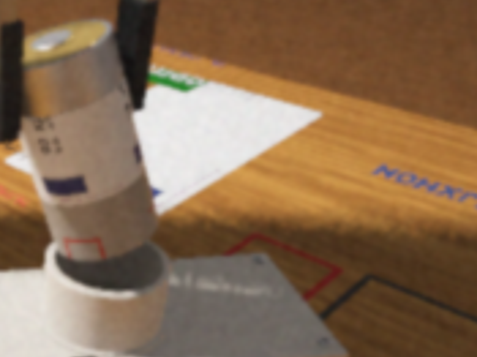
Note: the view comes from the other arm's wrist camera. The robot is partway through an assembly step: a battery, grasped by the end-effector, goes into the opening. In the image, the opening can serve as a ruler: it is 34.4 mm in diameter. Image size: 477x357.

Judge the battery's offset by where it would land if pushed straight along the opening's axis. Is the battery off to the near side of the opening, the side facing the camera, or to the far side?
far
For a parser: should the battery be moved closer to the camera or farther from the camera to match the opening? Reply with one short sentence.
It should be moved closer to the camera.
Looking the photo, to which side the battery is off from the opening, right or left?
Left
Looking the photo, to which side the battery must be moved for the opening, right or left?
Right
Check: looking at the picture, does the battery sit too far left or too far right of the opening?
Too far left
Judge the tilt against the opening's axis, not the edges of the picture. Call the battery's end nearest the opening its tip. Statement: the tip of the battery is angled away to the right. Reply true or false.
true
